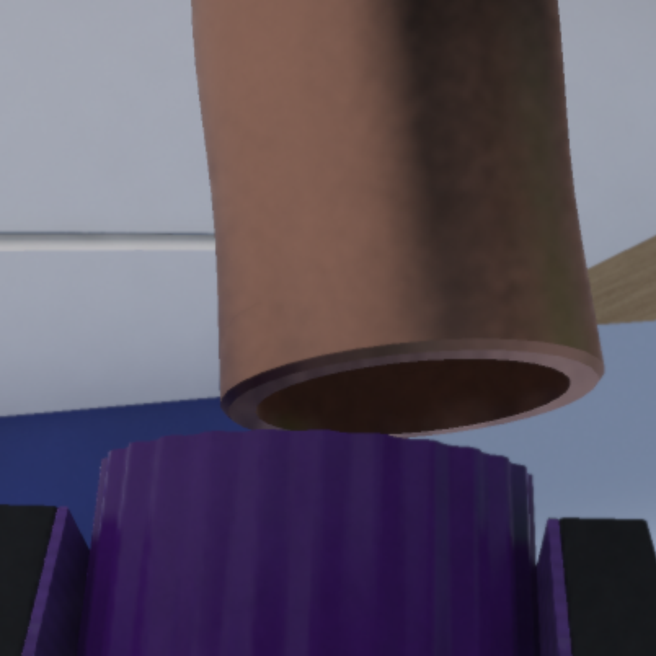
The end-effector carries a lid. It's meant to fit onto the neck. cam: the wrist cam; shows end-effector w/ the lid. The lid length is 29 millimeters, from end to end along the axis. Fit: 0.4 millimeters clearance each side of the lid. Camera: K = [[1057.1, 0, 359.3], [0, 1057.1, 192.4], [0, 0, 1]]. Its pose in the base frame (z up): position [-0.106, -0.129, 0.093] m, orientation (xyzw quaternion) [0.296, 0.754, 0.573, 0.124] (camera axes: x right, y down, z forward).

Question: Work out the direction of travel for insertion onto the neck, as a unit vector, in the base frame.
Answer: [0.00, 0.12, -0.99]
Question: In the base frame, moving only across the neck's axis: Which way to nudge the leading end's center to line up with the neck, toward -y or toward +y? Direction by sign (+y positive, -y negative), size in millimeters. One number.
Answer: 0
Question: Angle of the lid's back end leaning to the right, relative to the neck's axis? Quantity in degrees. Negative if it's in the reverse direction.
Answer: -6
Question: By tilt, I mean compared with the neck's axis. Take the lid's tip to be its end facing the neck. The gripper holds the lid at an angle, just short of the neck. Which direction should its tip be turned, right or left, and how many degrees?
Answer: Left, 6 degrees
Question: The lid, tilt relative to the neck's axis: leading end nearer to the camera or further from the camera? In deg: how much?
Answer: Further, 1°
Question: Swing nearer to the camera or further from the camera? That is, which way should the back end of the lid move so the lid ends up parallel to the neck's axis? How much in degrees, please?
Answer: Further, 1°
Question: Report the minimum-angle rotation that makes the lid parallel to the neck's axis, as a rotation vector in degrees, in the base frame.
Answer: [-5, -4, -1]
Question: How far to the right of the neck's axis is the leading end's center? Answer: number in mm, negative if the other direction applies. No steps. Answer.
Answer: -9
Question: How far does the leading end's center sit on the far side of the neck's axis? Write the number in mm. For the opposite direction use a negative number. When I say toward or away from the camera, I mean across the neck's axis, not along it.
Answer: +6
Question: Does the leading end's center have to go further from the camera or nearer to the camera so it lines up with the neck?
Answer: Nearer
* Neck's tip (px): (412, 401)
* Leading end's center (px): (318, 476)
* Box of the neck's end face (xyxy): [229, 350, 597, 440]
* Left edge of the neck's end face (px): (230, 417)
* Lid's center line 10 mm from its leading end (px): (313, 592)
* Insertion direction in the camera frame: [-0.08, -0.91, 0.41]
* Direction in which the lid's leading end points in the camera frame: [0.03, -0.90, 0.42]
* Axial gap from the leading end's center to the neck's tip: 5 mm
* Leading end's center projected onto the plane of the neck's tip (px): (314, 425)
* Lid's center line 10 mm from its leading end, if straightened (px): (325, 592)
